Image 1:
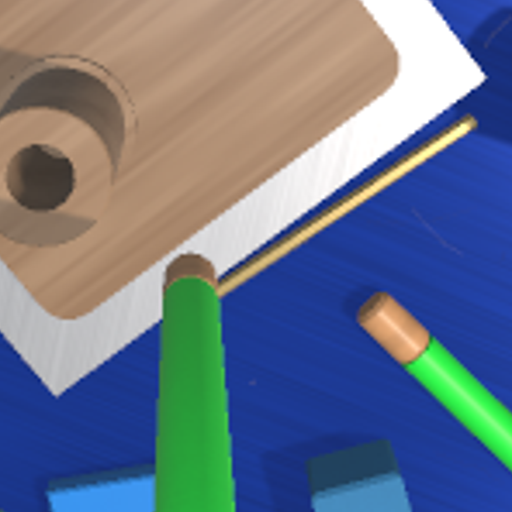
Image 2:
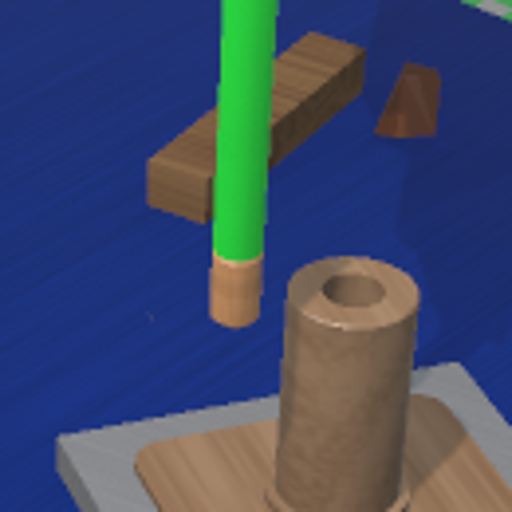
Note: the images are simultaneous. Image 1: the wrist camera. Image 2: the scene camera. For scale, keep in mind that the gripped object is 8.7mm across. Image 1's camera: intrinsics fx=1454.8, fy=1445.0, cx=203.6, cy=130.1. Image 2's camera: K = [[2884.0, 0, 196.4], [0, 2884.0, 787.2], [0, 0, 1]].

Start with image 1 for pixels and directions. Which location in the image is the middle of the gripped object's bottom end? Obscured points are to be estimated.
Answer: [190, 276]
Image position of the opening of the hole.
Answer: [40, 177]
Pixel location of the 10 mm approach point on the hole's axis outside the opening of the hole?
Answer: [33, 192]
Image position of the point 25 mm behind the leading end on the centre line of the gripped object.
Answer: [191, 326]
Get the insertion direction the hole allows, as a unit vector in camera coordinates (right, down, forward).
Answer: [0.00, -0.19, 0.98]
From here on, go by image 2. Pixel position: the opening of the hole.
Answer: [353, 290]
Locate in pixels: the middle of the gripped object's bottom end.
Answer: [234, 317]
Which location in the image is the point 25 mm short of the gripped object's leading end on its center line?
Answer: [240, 190]
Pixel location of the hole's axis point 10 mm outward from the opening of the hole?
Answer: [357, 242]
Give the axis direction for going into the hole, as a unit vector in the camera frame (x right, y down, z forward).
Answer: [-0.04, 0.75, 0.67]
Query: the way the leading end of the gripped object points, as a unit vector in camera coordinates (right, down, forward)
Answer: [-0.03, 0.74, 0.67]
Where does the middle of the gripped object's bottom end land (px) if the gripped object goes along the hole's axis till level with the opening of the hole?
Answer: [233, 345]
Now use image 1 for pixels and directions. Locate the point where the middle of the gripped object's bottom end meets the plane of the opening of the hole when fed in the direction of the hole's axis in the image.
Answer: [190, 266]
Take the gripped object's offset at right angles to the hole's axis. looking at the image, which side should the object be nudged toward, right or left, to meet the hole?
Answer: left
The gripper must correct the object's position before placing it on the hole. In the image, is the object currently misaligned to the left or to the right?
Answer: To the right
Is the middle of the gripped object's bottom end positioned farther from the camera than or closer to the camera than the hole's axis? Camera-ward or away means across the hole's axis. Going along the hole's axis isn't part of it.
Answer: Farther
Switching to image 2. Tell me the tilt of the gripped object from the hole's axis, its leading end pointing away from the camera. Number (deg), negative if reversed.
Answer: 0
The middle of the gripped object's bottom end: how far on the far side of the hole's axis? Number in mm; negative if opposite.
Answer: -20.5
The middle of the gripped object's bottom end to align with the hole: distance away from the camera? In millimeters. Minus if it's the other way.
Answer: 20.5
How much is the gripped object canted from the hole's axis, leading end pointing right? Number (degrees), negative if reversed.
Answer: 0
